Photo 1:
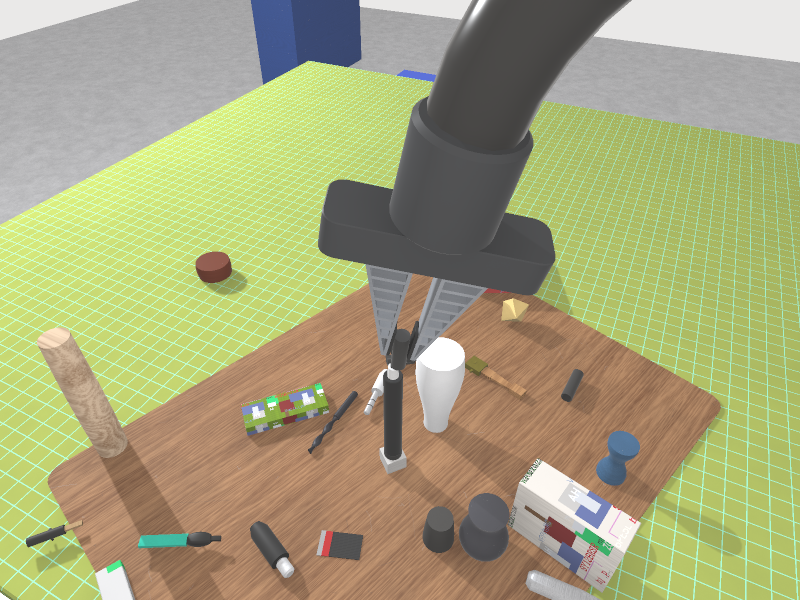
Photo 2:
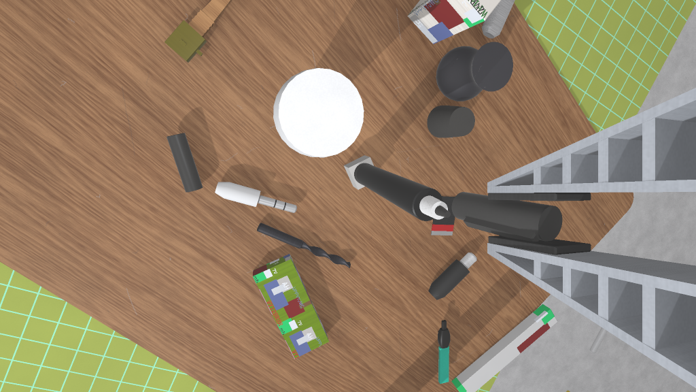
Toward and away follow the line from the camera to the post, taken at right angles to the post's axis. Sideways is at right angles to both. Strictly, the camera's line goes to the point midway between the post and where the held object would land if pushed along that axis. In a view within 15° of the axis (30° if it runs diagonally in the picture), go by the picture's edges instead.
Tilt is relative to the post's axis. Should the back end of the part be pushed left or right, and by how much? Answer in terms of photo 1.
Left, 4°

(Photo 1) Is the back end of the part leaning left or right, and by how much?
Right, 4°

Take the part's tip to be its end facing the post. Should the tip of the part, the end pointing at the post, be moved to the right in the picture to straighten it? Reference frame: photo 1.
Yes

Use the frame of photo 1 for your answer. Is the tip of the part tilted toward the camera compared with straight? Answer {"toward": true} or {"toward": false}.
{"toward": false}

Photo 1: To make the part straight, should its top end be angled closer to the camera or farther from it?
It should be angled farther from the camera.

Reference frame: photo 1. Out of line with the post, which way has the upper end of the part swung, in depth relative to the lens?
Toward the lens

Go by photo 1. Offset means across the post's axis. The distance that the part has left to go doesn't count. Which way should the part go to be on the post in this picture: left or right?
left

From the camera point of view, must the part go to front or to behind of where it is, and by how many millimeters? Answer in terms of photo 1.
To behind, 6 mm

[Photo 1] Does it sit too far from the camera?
No.
